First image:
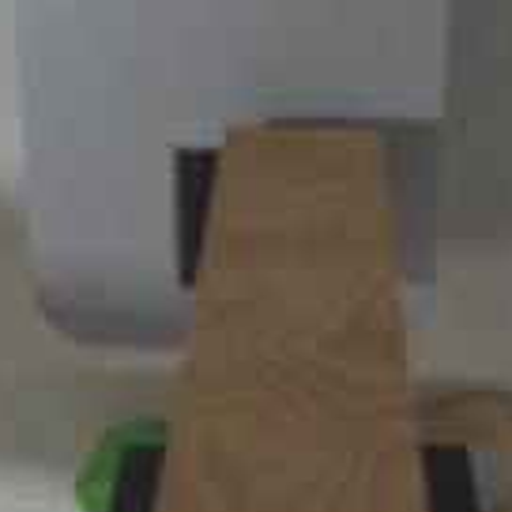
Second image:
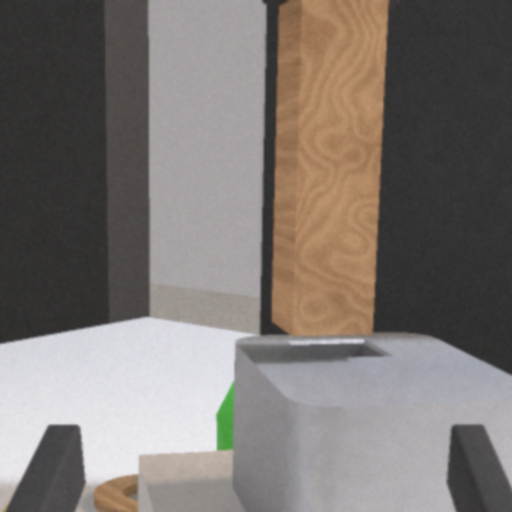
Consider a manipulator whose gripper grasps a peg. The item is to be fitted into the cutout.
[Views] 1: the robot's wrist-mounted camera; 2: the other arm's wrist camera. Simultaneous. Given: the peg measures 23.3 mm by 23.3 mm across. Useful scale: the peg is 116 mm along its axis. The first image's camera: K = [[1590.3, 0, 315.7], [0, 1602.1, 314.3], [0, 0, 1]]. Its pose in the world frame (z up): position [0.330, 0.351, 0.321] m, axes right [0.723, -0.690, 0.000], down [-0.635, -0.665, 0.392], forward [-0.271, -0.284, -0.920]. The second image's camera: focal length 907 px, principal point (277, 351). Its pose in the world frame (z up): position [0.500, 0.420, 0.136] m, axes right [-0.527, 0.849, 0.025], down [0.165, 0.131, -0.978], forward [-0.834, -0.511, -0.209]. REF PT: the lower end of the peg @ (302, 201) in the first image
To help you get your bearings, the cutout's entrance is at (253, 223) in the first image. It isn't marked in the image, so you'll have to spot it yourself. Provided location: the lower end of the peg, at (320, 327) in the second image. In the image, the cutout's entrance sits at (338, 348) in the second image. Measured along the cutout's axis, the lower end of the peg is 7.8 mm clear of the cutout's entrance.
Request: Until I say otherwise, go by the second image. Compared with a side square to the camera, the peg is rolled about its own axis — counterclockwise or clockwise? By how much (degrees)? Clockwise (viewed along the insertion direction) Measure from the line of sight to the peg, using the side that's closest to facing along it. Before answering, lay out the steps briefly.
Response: Across its tip, its midline runs from (281, 328) to (358, 326)
Square to the camera, that would run from (280, 326) to (360, 328)
So it's rolled about 18° counterclockwise
Final answer: counterclockwise, 18°
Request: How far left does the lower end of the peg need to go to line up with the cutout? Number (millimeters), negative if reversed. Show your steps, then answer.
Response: Tip at (320, 327), cutout at (338, 348)
Gap along the axis ≈ 7.8 mm
Pushed straight in, it lands at (319, 353)
Its miss has a component of 18.9 px left
Scale that way ≈ 3.38 px/mm
Offset = 18.9 / 3.38 = 5.6 mm
Final answer: -5.6
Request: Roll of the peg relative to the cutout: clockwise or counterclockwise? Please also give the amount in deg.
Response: counterclockwise, 1°
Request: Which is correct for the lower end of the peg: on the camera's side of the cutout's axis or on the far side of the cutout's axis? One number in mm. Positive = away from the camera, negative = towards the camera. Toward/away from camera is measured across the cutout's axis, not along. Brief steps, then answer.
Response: The second image: tip at (320, 327), cutout at (338, 348)
The first image: tip at (302, 201), cutout at (253, 223)
Let g be the gap along the axis, d the offset away from the second image's camera, and s the offset to the right in the second image
s ≈ -5.6 mm
In the second image it looks 5.8 mm out along the axis: 0.98 g + 0.2 d = 5.8
In the first image it looks -4.3 mm out along the axis: 0.34 g + 0.92 d - 0.19 s = -4.3
Solving: g = 7.7 mm, d = -8.7 mm
Final answer: -8.7
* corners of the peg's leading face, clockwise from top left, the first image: (225, 127), (379, 127), (376, 271), (228, 271)
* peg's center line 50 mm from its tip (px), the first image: (299, 332)
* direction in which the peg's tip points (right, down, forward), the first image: [0.00, -0.39, 0.92]
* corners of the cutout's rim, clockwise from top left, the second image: (291, 341), (363, 339), (389, 355), (311, 357)
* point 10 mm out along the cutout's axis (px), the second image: (339, 315)
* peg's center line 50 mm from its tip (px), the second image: (326, 151)
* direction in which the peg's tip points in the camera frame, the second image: [-0.03, 0.98, 0.21]
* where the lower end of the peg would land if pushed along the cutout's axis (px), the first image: (302, 184)
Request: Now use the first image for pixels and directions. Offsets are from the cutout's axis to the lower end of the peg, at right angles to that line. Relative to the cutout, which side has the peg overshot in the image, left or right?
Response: Right
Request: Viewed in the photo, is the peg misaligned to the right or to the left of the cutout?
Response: Right
